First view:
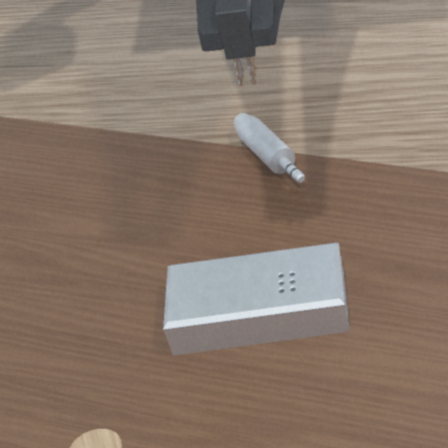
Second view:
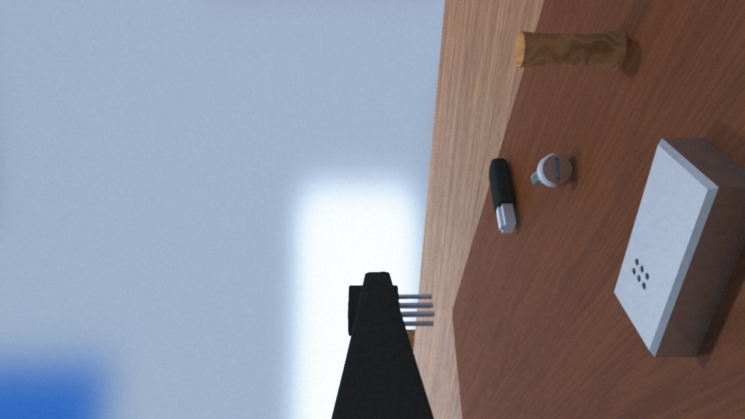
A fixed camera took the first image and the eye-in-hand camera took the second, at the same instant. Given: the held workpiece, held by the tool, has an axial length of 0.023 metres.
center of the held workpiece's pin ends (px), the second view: (432, 309)
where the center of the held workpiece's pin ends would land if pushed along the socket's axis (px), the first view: (285, 249)
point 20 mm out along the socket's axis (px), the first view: (275, 232)
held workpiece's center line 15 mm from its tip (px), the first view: (237, 28)
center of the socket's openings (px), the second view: (640, 273)
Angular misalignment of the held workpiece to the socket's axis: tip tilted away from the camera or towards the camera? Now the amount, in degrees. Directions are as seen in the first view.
0°
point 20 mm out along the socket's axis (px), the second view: (573, 274)
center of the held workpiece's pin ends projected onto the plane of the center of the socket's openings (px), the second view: (664, 308)
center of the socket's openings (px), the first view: (286, 282)
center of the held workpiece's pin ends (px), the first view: (247, 77)
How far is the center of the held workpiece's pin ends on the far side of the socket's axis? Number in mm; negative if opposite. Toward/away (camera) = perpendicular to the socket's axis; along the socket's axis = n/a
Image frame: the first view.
15.3
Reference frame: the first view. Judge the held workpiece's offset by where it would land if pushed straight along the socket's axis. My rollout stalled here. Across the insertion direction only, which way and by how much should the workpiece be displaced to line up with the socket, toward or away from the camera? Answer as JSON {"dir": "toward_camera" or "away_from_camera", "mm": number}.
{"dir": "toward_camera", "mm": 15.3}
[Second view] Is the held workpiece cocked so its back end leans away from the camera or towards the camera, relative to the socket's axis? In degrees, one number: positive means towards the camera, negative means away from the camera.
0
